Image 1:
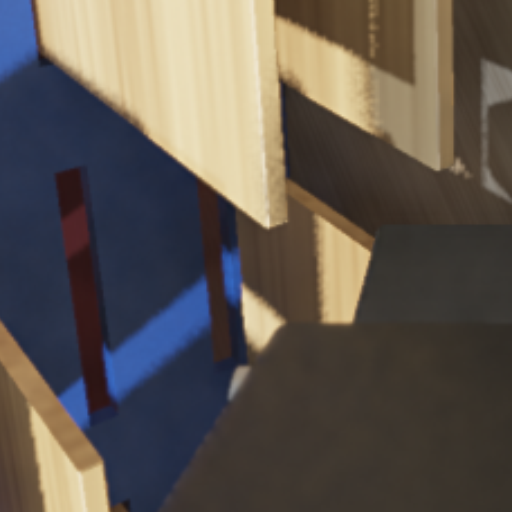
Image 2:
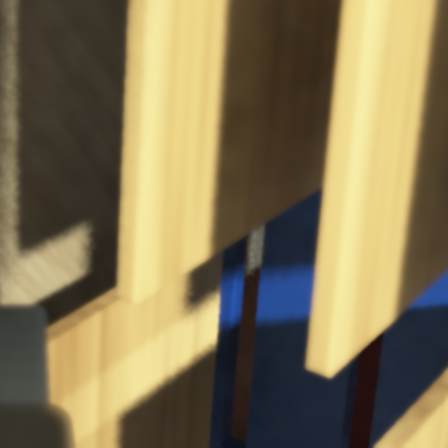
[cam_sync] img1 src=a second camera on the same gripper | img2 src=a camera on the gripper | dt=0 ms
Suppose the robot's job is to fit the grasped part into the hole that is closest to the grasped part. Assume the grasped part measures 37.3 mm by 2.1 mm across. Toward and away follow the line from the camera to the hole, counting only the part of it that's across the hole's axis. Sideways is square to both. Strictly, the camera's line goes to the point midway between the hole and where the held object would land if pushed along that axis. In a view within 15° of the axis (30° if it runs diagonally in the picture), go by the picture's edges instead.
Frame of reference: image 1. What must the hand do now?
Shift the grasped part 1 mm toward the bottom of the picture. Then slide it straight in.
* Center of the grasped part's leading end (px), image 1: (246, 270)
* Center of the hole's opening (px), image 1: (217, 255)
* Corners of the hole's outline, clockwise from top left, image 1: (192, 136), (220, 128), (240, 365), (215, 375)
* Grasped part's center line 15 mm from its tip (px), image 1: (299, 315)
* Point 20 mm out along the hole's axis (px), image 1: (284, 313)
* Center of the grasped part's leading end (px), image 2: (209, 353)
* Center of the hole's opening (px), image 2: (242, 334)
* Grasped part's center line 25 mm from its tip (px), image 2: (104, 431)
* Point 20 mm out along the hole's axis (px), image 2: (165, 392)
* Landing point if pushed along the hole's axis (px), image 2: (235, 334)
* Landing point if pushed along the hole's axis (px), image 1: (224, 251)
